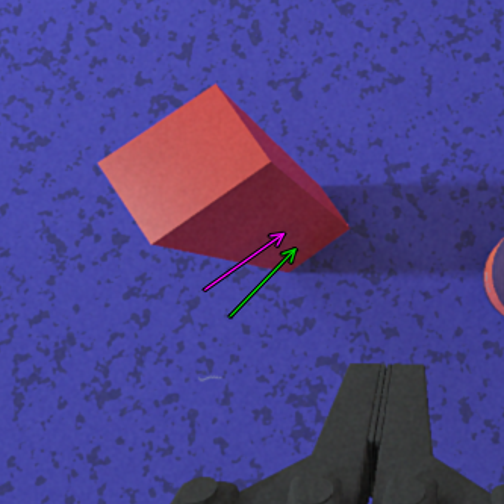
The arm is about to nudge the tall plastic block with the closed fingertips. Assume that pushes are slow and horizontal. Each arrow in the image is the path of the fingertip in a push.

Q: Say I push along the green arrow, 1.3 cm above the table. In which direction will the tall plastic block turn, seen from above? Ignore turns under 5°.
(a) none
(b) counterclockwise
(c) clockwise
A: b
